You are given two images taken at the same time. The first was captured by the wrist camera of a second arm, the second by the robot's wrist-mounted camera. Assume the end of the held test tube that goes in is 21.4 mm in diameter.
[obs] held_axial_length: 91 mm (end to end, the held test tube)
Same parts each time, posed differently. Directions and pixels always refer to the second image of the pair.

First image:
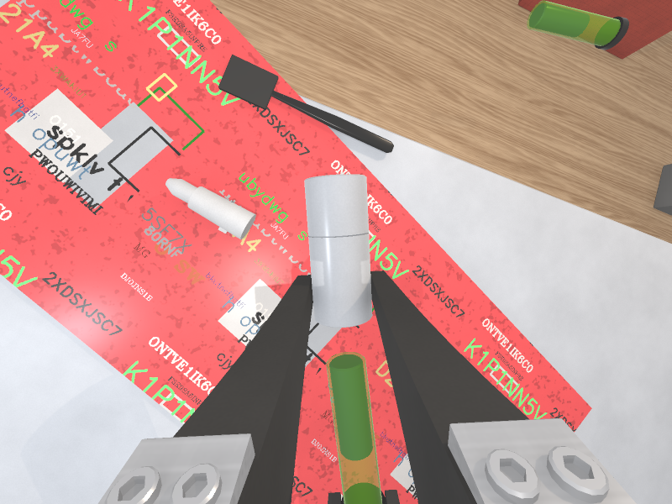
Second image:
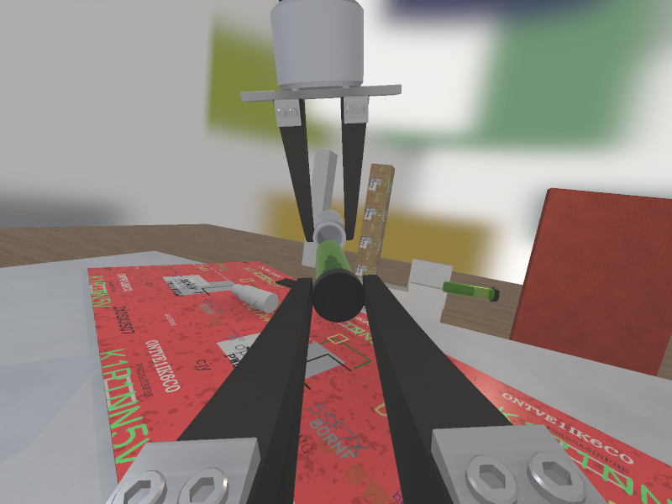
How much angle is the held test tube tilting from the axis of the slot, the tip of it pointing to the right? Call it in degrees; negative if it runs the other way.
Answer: -3
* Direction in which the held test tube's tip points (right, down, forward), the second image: [-0.07, -0.24, 0.97]

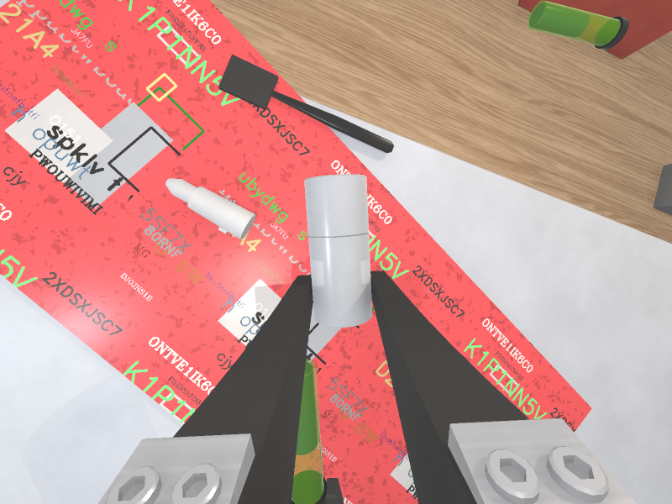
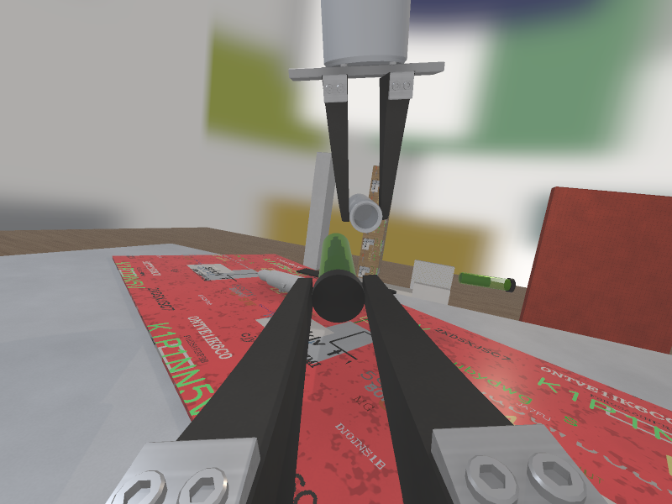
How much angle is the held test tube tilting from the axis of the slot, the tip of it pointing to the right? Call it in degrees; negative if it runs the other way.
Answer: 0
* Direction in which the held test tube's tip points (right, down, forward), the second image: [-0.01, -0.30, 0.95]

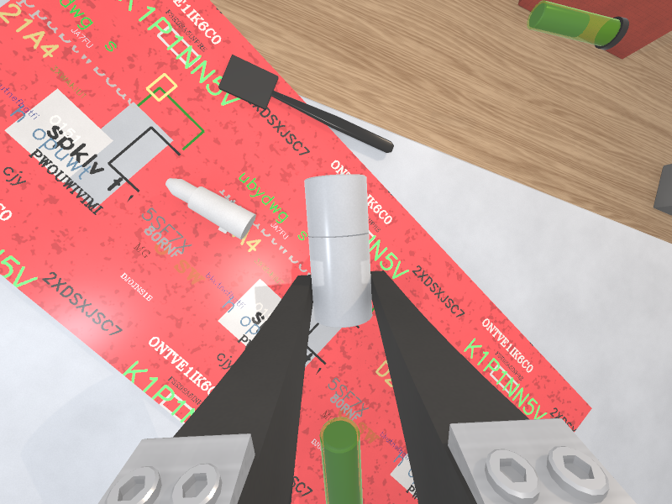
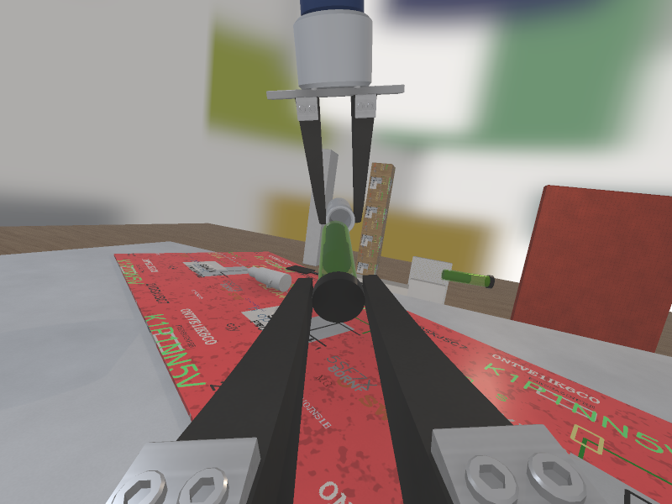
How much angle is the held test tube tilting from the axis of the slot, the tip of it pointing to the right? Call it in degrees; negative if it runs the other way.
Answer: 0
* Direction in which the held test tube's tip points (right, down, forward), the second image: [-0.02, -0.42, 0.91]

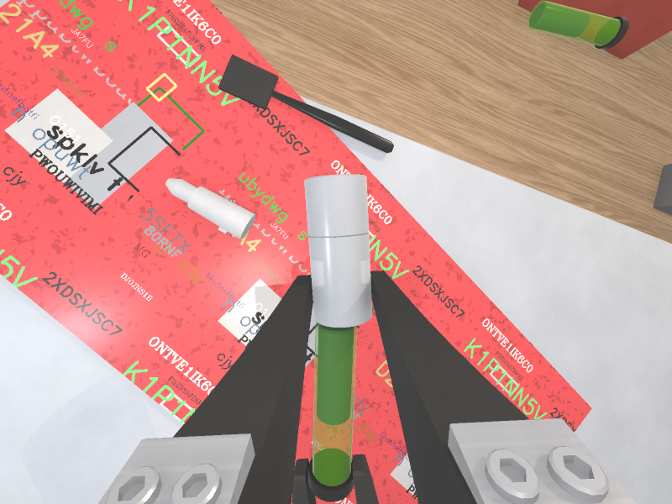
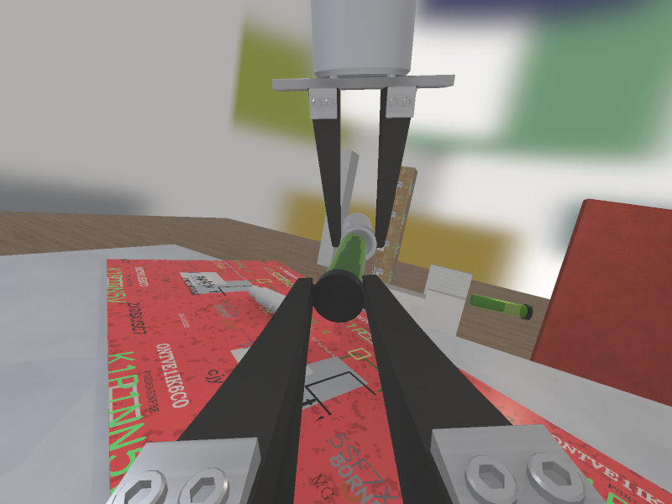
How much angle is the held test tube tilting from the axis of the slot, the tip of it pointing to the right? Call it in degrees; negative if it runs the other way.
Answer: 5
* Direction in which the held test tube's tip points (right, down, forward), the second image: [0.15, -0.30, 0.94]

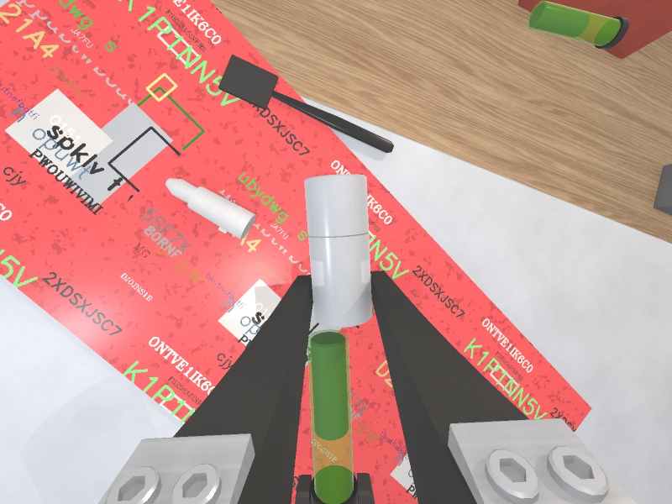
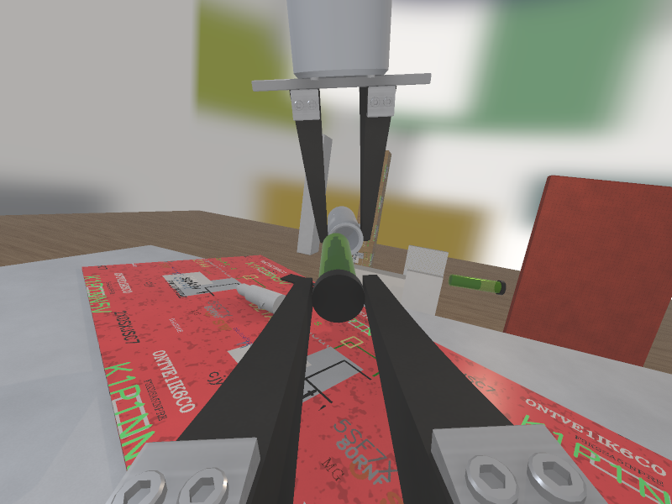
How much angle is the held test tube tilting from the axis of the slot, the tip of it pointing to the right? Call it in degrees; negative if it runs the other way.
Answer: 1
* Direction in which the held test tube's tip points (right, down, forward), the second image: [-0.01, -0.30, 0.95]

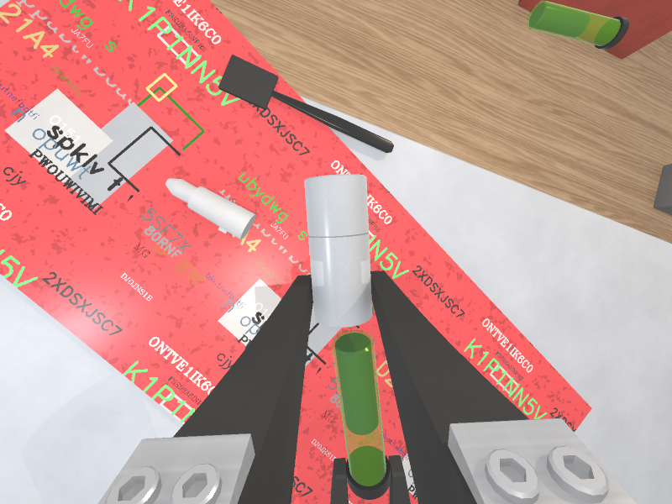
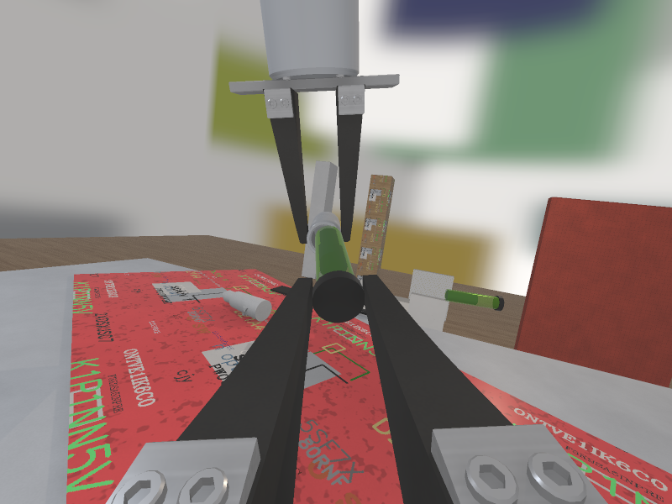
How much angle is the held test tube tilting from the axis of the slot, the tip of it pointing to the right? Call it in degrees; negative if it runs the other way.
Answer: -4
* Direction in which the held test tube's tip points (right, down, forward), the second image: [-0.08, -0.38, 0.92]
